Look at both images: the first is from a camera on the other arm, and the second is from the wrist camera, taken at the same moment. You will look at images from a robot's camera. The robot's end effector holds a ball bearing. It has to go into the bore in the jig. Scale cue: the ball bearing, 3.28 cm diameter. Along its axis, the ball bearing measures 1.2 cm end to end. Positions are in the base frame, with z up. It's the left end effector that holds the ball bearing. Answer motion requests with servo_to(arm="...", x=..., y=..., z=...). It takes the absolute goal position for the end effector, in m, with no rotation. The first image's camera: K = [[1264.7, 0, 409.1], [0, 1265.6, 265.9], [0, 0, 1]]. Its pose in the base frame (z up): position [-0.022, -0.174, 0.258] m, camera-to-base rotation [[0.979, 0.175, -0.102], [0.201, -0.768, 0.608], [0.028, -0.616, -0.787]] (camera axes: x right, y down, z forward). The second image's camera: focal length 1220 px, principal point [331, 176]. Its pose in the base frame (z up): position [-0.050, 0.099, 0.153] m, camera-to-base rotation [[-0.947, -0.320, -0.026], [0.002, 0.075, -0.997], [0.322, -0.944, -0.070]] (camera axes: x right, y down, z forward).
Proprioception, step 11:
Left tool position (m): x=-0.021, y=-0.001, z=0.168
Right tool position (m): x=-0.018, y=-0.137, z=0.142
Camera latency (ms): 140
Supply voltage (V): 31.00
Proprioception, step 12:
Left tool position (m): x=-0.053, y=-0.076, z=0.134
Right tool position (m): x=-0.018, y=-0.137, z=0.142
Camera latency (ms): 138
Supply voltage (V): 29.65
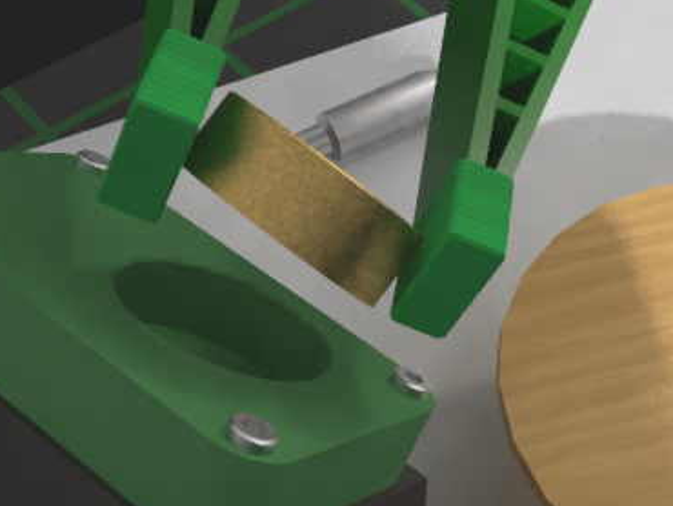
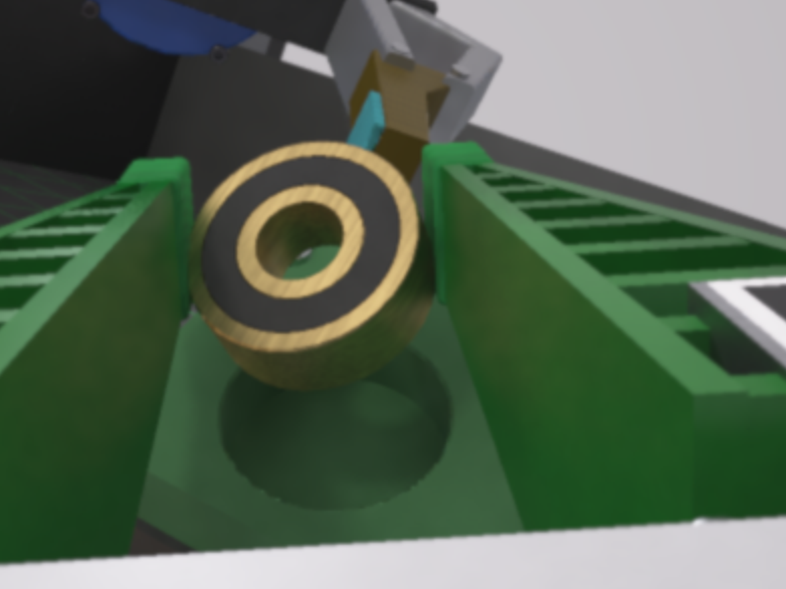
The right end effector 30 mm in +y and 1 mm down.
servo_to(arm="right", x=-0.018, y=-0.107, z=0.141)

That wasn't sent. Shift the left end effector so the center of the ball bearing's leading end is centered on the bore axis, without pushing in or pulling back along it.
servo_to(arm="left", x=-0.056, y=-0.069, z=0.130)
